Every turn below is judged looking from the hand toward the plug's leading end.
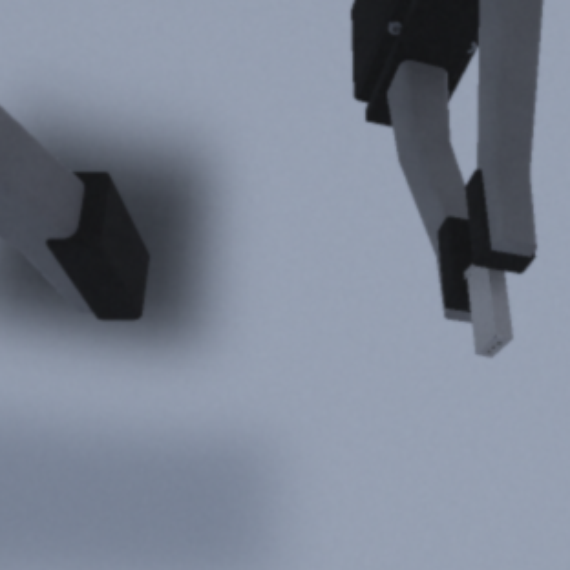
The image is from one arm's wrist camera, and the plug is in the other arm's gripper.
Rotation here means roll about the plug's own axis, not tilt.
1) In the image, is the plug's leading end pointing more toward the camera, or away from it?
toward
